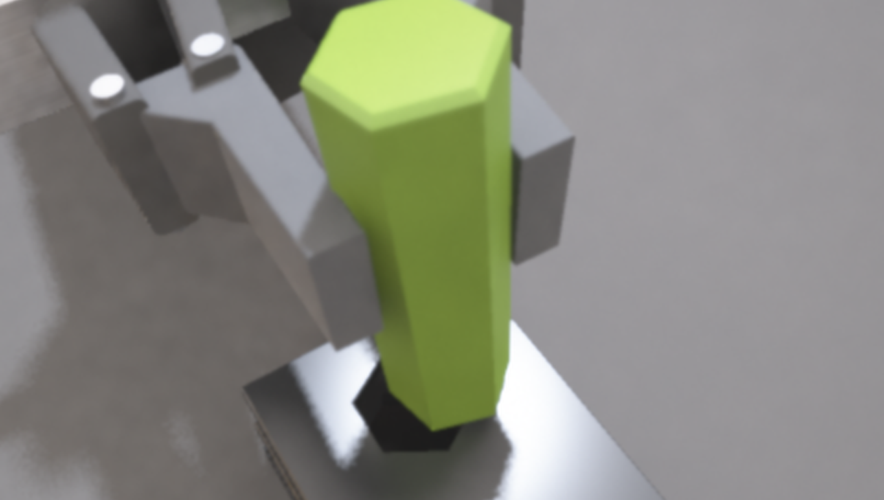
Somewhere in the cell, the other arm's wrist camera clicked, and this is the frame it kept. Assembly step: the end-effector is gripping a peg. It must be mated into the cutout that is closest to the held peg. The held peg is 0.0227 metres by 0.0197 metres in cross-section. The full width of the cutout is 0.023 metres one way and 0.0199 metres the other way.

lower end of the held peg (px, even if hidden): [450, 378]
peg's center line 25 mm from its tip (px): [439, 299]
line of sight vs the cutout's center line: 27°
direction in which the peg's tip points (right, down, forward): [0.16, 0.52, 0.84]
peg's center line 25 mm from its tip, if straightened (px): [461, 300]
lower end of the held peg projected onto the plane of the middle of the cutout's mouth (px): [450, 381]

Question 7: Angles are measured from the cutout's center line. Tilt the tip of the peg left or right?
Left

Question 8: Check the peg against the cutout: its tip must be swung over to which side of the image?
Left

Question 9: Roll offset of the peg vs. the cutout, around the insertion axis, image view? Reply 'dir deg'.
ccw 10

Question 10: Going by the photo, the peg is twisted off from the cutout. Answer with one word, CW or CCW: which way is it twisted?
CCW

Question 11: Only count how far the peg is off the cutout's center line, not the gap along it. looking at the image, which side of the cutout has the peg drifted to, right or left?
right

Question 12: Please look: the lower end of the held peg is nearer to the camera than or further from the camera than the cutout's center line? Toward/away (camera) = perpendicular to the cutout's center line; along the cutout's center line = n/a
further

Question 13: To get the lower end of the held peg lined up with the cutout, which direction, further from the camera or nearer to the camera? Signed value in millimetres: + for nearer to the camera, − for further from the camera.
4.7
